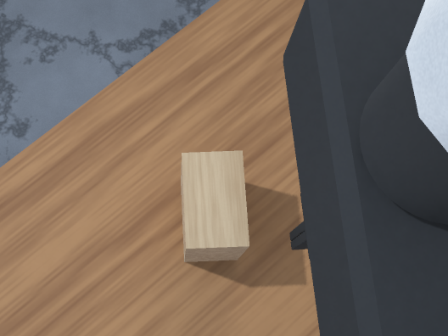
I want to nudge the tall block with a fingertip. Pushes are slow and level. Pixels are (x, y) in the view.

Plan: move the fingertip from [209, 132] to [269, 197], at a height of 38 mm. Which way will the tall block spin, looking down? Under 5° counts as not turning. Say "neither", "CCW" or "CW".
CW
